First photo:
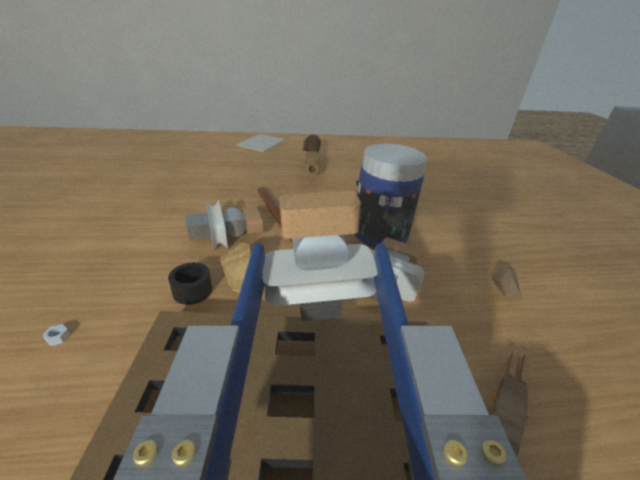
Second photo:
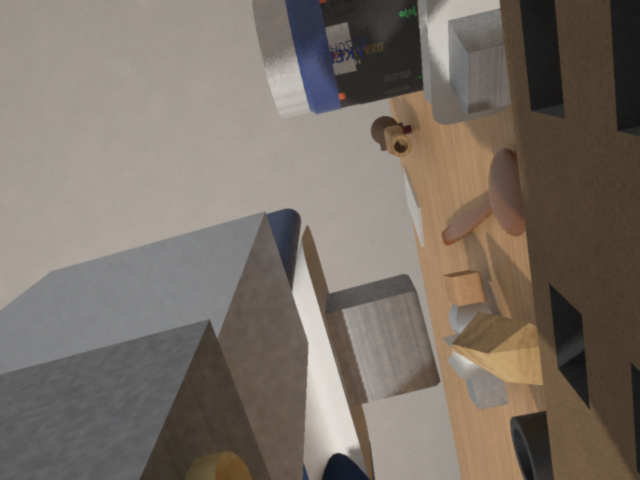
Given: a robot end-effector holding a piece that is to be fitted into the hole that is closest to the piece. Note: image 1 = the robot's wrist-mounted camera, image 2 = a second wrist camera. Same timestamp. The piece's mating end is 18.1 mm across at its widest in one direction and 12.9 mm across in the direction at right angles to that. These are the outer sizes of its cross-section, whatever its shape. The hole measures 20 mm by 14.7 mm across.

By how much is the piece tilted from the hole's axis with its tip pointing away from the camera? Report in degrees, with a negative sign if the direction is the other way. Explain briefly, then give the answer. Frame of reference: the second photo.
If it were straight, the piece would be seen about 85° from end-on
It's seen about 87° from end-on
Its rear end leans 87 - 85 = 2° farther from the camera, so its tip points closer to the camera
Final answer: -2
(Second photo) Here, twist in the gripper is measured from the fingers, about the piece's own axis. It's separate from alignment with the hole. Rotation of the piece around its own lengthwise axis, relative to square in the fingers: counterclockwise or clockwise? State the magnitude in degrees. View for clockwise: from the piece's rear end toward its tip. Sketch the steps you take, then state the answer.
Across its tip, its midline runs from [412, 283] to [435, 367]
Square in the fingers, that would run from [413, 285] to [433, 364]
So it's rolled about 8° counterclockwise
Final answer: Counterclockwise, 8°
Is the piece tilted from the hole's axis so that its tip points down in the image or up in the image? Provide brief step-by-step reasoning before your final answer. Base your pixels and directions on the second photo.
Tip at [424, 325]
20 mm back along its center line: [321, 351]
If it were straight, that would be at [320, 346]
The difference has a component of 5.5 px down in the image
At about 5.33 px/mm, that's 5.5 / 5.33 = 1.0 mm
Its rear end leans asin(1.0 / 20) = 3° that way, so its tip points up in the image
Final answer: Up
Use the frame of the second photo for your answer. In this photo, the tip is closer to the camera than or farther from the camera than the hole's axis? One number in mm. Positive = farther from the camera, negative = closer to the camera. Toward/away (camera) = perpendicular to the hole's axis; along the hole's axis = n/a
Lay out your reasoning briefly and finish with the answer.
The second photo: tip at [424, 325], hole at [568, 344]
The first photo: tip at [319, 309], hole at [295, 343]
Let g be the gap along the axis, d the offset away from the second photo's camera, and s the offset downward in the second photo
s ≈ -8.4 mm
In the second photo it looks 23.4 mm out along the axis: 0.95 g + 0.3 d + 0.01 s = 23.4
In the first photo it looks 15.3 mm out along the axis: 0.62 g + 0.69 d - 0.37 s = 15.3
Solving: g = 26.7 mm, d = -6.3 mm
Final answer: -6.3
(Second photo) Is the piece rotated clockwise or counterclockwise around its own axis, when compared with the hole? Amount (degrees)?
Counterclockwise, 8°
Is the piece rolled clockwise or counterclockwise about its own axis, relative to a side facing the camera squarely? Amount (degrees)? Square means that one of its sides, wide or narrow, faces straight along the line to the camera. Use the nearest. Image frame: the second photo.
Clockwise, 21°
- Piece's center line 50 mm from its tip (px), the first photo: [319, 215]
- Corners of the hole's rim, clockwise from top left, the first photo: [277, 331], [315, 332], [315, 356], [274, 354]
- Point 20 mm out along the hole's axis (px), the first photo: [296, 316]
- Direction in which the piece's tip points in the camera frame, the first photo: [0.00, 0.82, 0.57]
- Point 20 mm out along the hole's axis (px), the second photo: [465, 363]
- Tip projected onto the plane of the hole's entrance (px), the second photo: [566, 297]
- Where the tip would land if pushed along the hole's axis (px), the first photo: [316, 346]
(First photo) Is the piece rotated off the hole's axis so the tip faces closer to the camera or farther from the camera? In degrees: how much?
0°
